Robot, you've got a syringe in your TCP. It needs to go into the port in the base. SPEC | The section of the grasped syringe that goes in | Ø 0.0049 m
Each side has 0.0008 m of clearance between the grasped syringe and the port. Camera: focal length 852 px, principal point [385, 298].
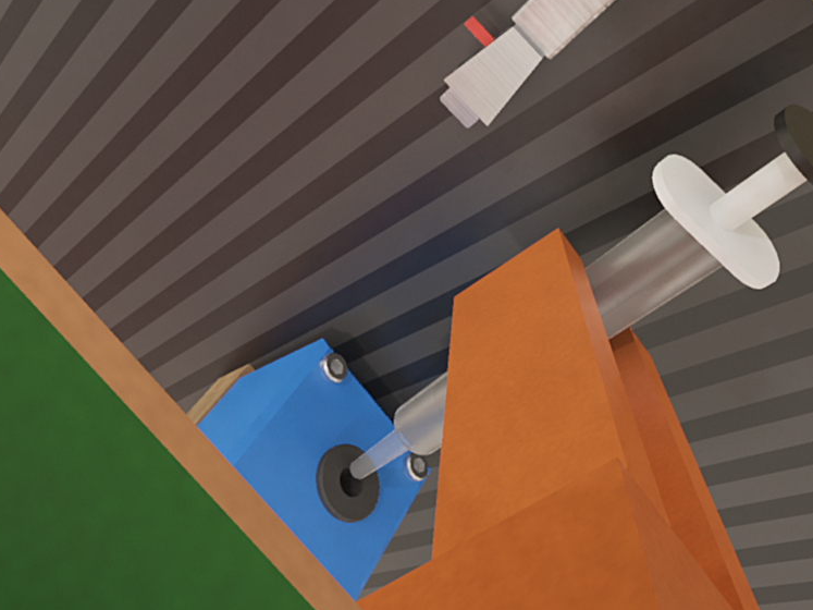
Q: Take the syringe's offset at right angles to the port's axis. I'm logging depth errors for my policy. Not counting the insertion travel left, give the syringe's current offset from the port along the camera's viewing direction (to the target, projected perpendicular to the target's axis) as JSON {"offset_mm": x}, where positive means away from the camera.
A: {"offset_mm": 0.7}
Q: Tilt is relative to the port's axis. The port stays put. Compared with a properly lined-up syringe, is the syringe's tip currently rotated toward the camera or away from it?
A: The tip is rotated 7° away from the camera.
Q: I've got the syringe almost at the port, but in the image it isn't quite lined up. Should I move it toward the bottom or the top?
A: bottom
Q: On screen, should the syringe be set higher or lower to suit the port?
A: lower
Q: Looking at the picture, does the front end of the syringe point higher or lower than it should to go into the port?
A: lower
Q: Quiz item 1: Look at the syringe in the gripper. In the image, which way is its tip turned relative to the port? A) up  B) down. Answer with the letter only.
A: B
